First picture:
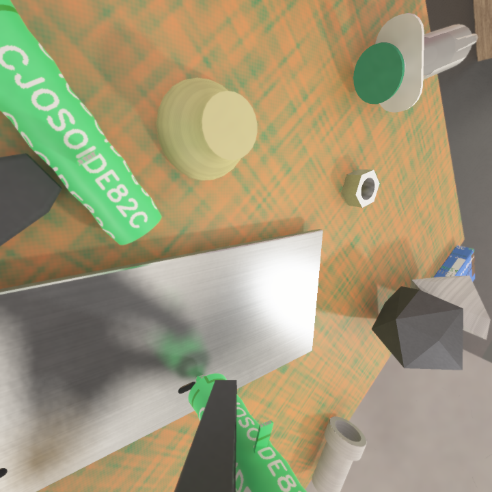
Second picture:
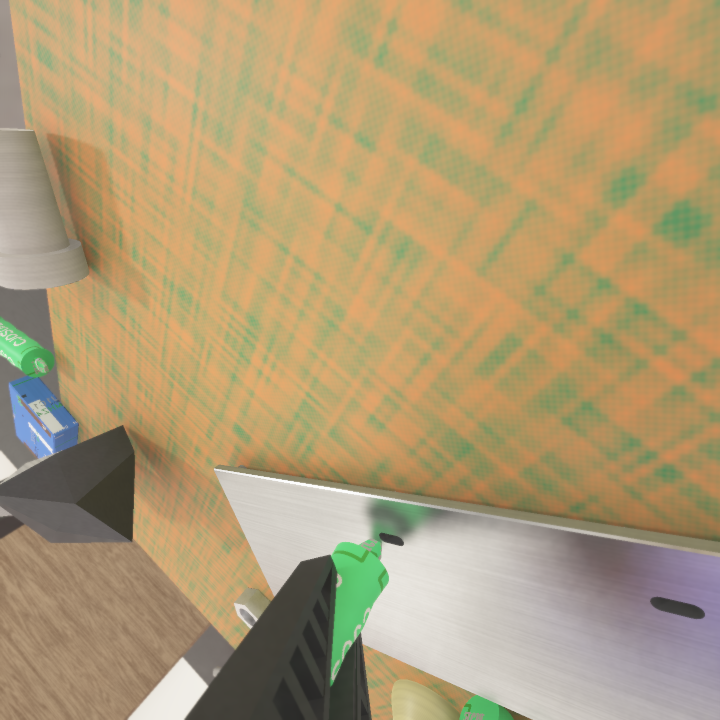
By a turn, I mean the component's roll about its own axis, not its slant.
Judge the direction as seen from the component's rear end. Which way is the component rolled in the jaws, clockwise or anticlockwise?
clockwise
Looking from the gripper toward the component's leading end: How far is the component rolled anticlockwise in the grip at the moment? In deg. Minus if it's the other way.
-13
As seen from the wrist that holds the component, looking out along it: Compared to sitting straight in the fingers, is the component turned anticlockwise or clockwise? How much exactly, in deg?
clockwise, 13 deg
